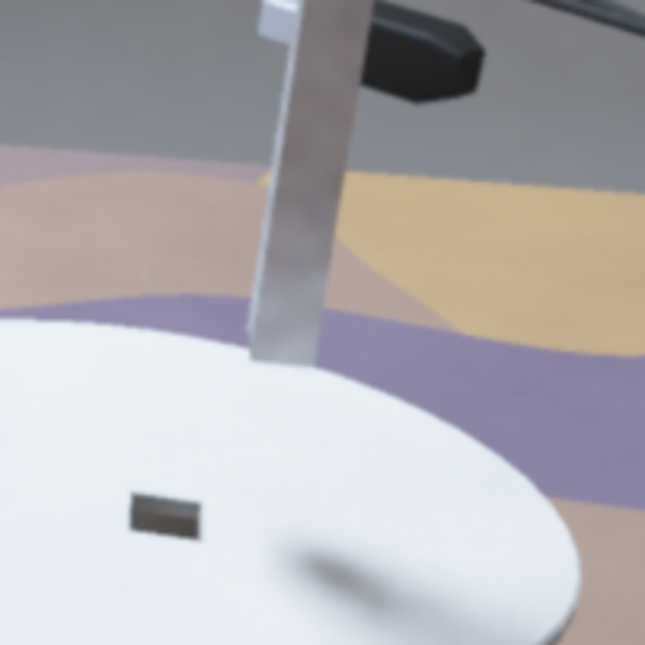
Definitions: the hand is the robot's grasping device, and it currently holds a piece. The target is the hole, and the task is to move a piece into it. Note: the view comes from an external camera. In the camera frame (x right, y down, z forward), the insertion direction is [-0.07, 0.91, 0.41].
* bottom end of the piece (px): (279, 350)
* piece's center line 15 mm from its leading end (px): (304, 189)
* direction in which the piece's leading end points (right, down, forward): [-0.03, 0.90, 0.44]
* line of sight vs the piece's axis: 66°
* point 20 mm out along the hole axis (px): (203, 310)
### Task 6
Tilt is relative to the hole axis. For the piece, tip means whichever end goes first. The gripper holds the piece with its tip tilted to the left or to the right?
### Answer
The tip is tilted to the right.
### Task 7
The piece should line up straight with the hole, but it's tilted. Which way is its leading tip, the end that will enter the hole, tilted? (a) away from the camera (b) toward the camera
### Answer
a
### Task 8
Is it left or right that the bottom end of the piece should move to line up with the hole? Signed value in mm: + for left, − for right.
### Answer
7.0
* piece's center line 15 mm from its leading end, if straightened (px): (310, 187)
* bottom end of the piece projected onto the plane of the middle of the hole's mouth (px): (245, 528)
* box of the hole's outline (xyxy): [128, 490, 202, 541]
